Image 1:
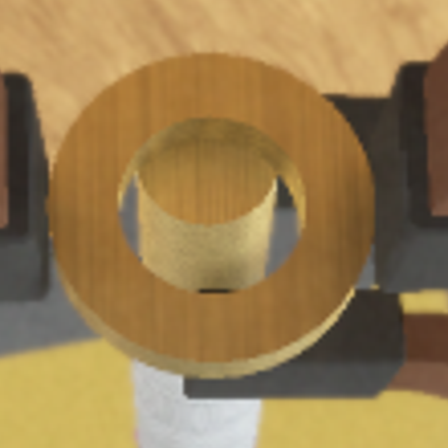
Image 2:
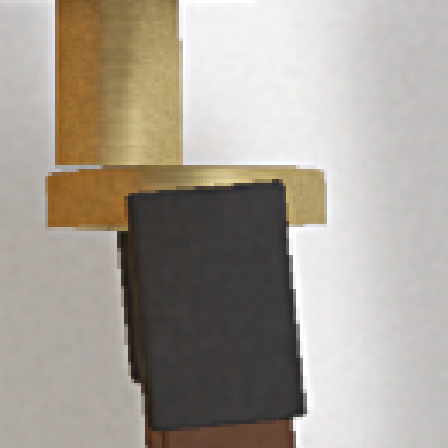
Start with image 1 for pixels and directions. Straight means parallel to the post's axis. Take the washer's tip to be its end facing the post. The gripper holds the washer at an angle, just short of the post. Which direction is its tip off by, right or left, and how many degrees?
Left, 2 degrees
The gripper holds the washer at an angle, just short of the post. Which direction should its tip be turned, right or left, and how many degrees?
Right, 2 degrees
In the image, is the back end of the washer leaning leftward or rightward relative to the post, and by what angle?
Rightward, 2°
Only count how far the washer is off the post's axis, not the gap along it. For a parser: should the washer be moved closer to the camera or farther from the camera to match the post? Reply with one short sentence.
It should be moved farther from the camera.
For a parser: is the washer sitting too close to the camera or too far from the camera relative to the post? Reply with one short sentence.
It is too close to the camera.
